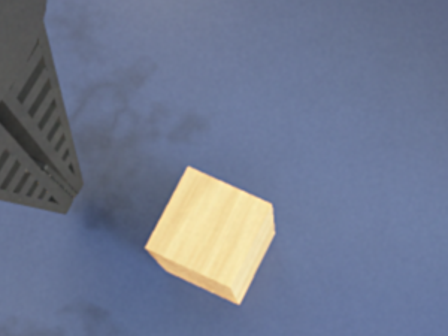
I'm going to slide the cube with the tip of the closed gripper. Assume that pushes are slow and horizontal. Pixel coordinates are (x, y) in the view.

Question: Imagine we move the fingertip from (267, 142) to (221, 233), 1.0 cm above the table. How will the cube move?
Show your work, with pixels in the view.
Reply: In the view, it goes mostly down.
The center of mass is at (215, 239). Projected to the push's height, it's at (216, 243).
The push's line passes through the center of mass.
Pushing down, through the center of mass, slides it with almost no turn.
Answer: It slides along with almost no turn.
